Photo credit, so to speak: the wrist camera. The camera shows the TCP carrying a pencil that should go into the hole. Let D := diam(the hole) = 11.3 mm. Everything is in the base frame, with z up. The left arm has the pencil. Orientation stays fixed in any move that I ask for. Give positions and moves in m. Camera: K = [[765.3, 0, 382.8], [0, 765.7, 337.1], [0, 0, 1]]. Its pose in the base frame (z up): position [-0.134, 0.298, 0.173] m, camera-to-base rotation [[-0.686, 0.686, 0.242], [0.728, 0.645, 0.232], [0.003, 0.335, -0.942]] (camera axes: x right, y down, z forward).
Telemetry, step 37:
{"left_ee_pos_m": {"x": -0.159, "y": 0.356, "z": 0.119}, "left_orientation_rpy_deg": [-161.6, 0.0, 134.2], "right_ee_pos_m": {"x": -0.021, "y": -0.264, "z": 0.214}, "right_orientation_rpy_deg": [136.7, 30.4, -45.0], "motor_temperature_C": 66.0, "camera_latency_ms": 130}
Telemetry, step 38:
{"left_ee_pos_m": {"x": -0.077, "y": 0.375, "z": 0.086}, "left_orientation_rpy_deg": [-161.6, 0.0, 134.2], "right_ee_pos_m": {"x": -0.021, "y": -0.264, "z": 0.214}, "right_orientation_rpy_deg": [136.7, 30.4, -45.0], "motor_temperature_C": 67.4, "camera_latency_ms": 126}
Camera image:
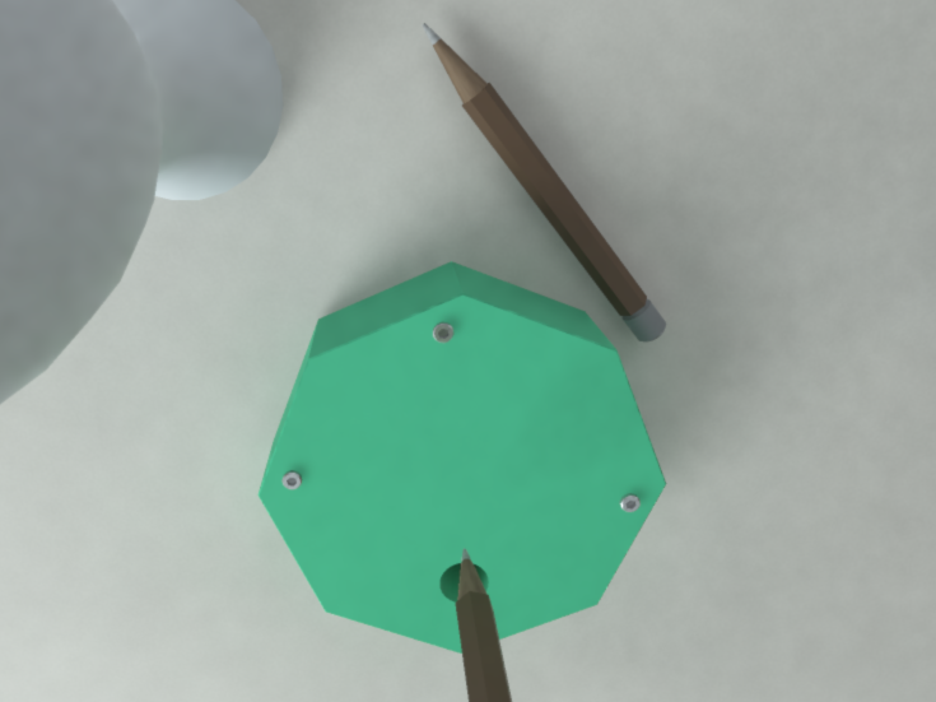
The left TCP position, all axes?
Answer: {"x": -0.077, "y": 0.375, "z": 0.086}
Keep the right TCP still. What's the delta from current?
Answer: {"x": 0.000, "y": 0.000, "z": 0.000}
